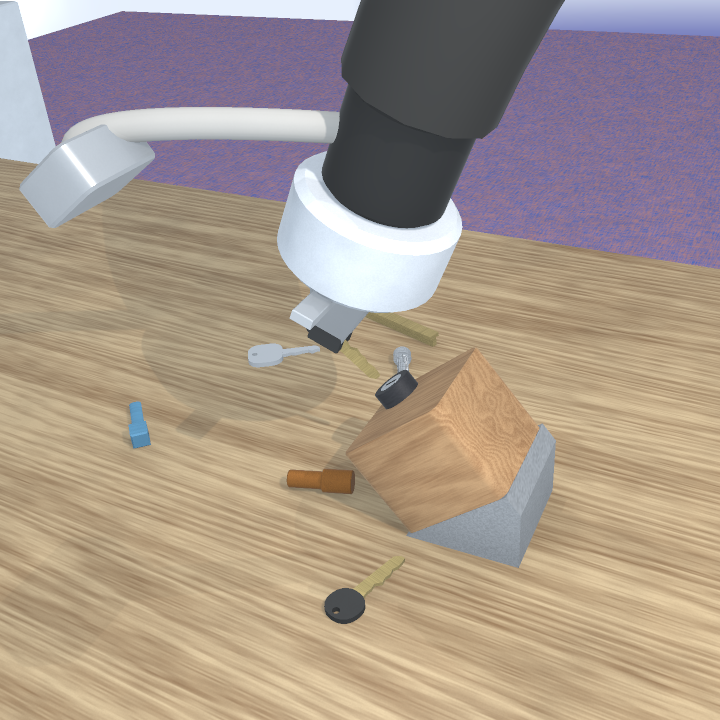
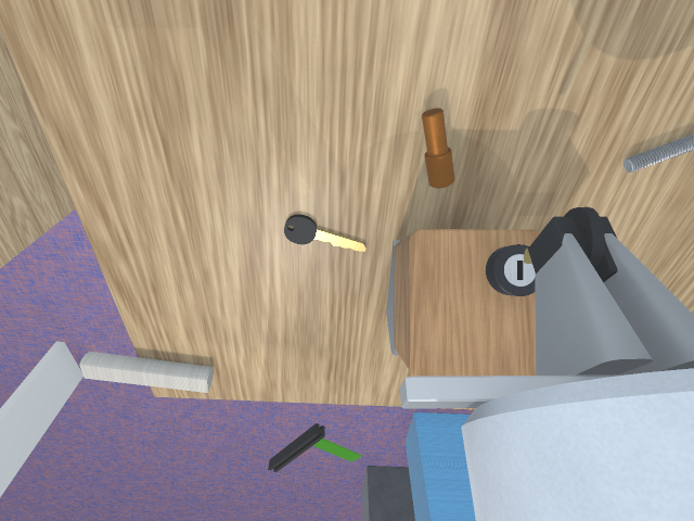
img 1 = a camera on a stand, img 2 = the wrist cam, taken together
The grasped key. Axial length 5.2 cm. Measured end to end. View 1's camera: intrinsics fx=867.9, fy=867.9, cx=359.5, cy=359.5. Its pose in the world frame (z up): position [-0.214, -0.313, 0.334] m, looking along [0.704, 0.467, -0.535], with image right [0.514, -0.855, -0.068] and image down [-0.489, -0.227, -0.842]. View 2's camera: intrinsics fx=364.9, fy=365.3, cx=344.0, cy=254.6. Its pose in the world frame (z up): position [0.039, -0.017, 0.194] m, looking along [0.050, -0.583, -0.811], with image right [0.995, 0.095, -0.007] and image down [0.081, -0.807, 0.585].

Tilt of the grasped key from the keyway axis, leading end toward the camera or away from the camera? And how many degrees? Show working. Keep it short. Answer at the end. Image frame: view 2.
If it were straight, the grasped key would be seen about 26° from end-on
It's seen about 22° from end-on
Its back end leans 26 - 22 = 4° toward the camera, so its leading end points away from the camera
Final answer: away, 4°
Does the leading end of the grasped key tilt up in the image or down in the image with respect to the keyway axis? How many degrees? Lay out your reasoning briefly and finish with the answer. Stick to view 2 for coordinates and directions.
Leading end at (526, 259)
50 mm back along its center line: (594, 233)
If it were straight, that would be at (613, 251)
The difference has a component of 18.7 px up in the image
At about 3.52 px/mm, that's 18.7 / 3.52 = 5.3 mm
Its back end leans asin(5.3 / 50) = 6° that way, so its leading end points down in the image
Final answer: down, 6°
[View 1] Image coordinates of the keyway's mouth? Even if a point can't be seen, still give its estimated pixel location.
(390, 382)
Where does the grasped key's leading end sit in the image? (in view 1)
(378, 376)
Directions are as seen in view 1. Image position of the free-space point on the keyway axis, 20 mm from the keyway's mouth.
(368, 354)
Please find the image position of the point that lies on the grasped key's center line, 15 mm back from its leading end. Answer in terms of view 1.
(358, 358)
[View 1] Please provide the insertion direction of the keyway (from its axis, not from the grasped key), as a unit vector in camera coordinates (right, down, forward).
[0.62, 0.77, 0.16]
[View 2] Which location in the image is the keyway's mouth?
(520, 270)
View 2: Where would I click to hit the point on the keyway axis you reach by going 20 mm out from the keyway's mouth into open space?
(545, 269)
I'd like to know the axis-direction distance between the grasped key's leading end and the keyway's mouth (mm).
6.3 mm
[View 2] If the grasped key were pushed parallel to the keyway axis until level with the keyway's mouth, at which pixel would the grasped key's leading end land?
(519, 260)
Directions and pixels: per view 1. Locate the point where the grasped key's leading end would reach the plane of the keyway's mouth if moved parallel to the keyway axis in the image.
(385, 385)
